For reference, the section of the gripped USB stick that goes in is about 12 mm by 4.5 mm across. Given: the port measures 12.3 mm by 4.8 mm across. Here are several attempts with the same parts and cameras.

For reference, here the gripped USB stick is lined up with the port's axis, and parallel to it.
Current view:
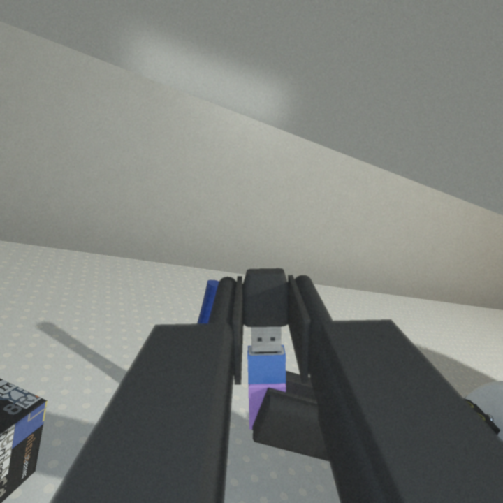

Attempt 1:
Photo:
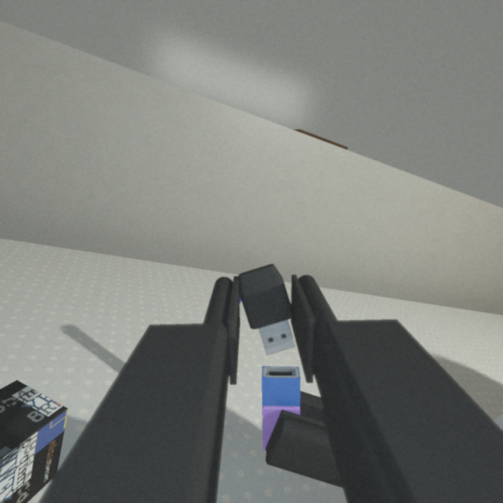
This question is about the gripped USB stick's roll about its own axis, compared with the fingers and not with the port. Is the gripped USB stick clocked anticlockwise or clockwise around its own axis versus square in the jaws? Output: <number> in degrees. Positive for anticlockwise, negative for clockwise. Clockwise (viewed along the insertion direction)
-1

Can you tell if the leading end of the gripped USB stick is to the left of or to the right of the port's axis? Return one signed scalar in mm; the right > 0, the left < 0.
0.1

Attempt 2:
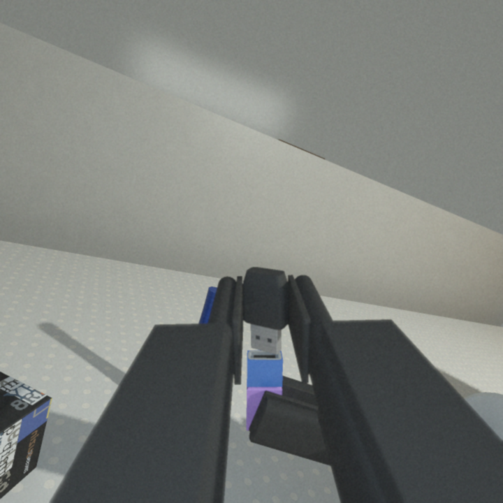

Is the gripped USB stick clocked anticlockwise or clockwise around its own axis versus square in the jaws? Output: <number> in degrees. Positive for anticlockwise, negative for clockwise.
-28

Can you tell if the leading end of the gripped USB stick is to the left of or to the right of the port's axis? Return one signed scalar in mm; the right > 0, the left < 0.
0.5

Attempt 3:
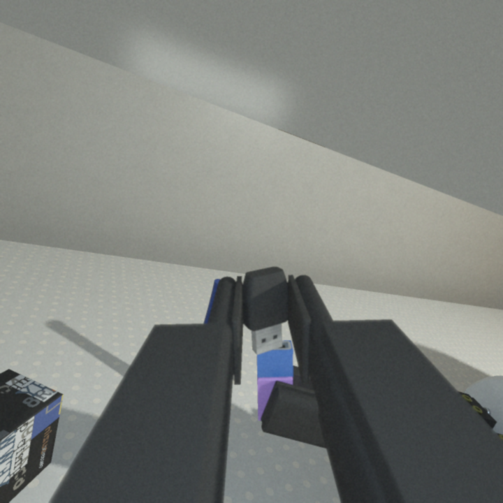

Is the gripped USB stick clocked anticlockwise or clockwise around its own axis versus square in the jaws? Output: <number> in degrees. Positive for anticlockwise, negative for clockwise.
26

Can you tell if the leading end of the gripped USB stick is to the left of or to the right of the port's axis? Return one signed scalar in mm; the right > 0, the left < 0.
-3.0

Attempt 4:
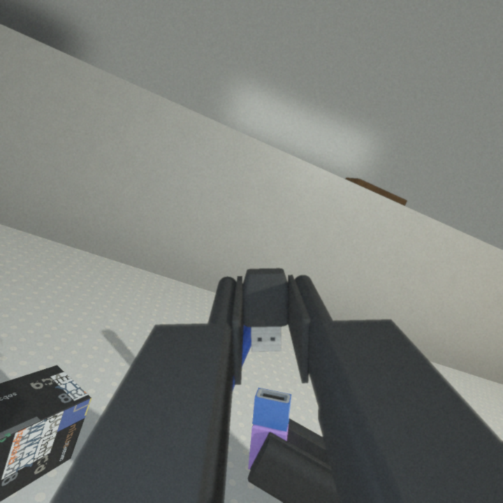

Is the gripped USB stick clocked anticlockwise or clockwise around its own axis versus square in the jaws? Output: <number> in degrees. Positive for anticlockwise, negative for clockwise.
0

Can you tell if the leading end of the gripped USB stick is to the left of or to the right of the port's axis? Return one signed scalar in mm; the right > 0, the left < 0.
-5.0

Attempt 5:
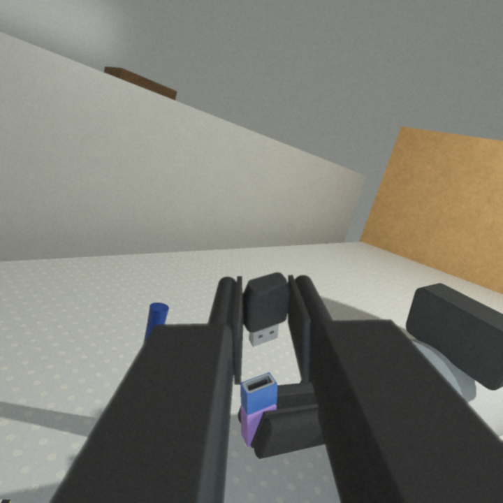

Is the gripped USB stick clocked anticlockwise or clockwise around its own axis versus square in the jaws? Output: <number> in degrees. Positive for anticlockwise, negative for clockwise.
24

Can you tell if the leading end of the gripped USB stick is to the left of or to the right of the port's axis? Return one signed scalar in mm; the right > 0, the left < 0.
1.6

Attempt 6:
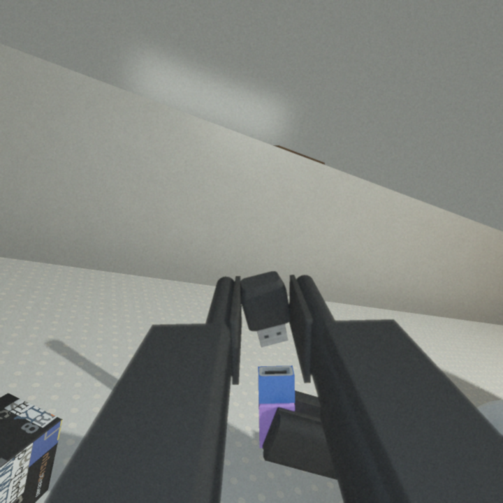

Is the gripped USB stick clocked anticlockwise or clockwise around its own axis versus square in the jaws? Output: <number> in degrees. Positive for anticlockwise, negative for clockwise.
8

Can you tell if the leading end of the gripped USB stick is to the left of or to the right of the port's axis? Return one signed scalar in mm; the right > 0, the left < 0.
-0.8

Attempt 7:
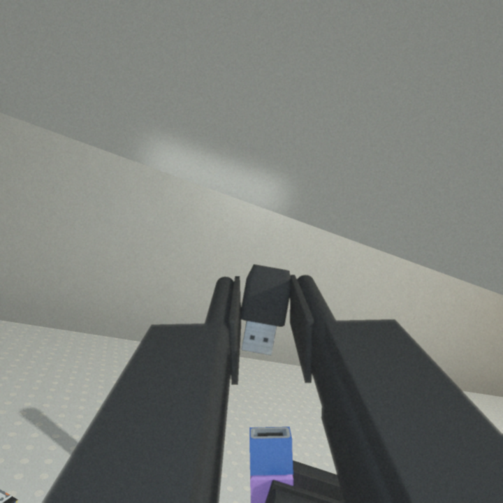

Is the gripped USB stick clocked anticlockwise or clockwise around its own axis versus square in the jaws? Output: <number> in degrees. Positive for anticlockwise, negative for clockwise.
0

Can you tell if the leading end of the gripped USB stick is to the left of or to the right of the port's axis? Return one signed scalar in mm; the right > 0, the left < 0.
-4.7
